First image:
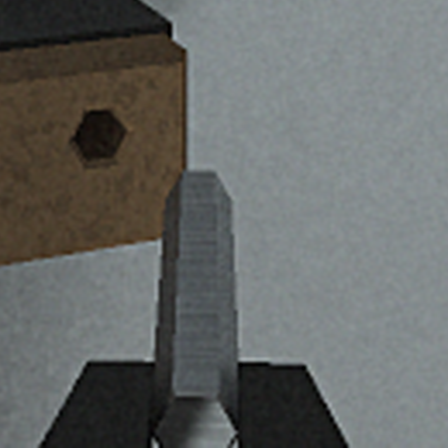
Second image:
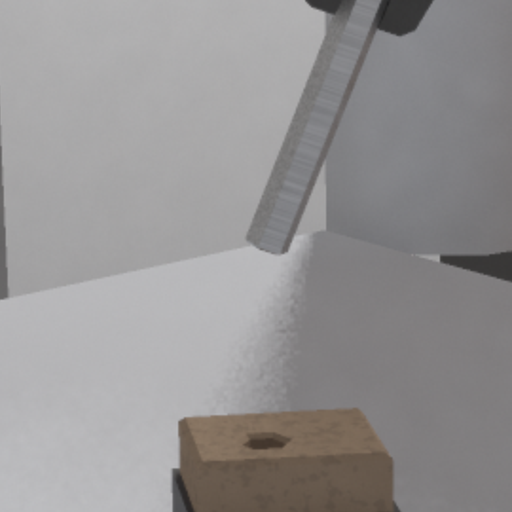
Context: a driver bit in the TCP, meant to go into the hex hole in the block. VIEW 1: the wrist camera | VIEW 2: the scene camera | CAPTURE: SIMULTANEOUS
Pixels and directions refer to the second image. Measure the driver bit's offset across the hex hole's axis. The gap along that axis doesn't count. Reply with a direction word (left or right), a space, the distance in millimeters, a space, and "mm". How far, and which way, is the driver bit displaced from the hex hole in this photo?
right 0.7 mm
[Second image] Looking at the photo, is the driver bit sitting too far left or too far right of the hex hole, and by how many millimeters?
Too far right, 0.7 mm
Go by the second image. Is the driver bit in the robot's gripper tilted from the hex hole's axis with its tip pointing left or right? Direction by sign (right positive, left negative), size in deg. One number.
-22
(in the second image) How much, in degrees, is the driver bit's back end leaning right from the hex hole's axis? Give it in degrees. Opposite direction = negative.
22
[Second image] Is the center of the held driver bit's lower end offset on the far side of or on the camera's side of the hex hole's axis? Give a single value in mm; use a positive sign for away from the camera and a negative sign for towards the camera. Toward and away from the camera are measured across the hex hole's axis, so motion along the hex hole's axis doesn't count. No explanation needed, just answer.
-4.2
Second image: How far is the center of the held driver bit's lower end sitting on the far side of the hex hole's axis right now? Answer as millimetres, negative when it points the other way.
-4.2
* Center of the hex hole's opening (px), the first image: (102, 136)
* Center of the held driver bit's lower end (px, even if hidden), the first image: (198, 198)
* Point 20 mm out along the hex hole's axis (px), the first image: (155, 191)
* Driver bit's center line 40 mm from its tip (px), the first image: (196, 379)
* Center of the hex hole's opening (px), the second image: (263, 440)
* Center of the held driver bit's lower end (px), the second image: (265, 248)
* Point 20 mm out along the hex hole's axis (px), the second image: (261, 325)
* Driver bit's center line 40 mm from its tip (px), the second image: (359, 11)
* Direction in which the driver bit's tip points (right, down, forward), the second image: [-0.30, 0.91, 0.29]
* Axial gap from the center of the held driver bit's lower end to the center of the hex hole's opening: 34.1 mm
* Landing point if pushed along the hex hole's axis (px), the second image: (268, 449)
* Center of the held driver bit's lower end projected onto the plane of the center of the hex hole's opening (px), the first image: (101, 103)
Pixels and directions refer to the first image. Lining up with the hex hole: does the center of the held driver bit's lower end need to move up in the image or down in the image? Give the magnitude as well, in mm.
Down, 4.3 mm
